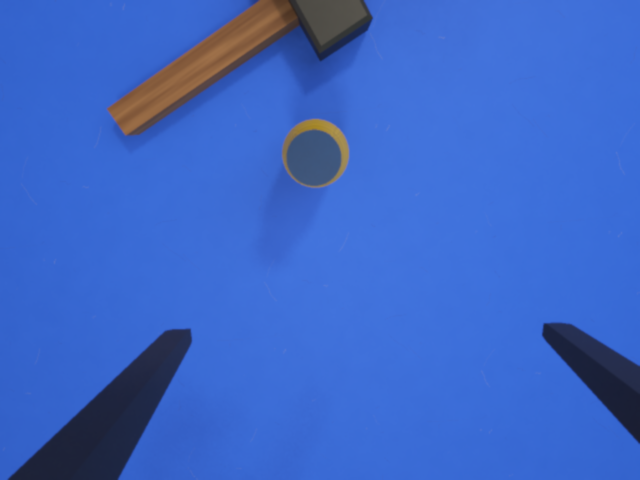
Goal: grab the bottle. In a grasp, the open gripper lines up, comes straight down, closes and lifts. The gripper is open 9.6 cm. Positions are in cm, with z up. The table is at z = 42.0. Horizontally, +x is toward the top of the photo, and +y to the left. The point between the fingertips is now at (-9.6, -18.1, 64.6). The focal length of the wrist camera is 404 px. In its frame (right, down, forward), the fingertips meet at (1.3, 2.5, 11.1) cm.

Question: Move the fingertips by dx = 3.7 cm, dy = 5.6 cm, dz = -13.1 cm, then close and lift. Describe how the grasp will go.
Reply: A finger hits the bottle on the way in.

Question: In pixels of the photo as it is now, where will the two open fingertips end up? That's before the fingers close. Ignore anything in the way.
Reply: (162, 161) and (331, 157)

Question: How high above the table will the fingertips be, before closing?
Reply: 9.5 cm

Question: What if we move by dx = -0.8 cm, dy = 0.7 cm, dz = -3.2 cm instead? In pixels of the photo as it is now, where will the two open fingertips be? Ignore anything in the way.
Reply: (202, 310) and (472, 306)

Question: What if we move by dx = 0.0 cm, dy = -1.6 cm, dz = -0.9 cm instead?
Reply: (254, 320) and (581, 314)

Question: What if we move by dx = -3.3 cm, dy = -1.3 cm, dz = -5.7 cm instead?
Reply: (269, 337) and (492, 333)

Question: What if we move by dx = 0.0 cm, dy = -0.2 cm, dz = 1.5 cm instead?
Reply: (180, 366) and (586, 360)

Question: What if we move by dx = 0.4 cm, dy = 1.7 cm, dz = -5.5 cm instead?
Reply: (192, 259) and (430, 255)

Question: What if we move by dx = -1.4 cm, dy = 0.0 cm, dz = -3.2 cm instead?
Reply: (223, 325) and (490, 321)

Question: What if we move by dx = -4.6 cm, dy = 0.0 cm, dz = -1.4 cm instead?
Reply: (215, 437) and (501, 434)

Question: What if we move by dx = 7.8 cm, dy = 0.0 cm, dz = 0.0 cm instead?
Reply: (162, 23) and (594, 10)
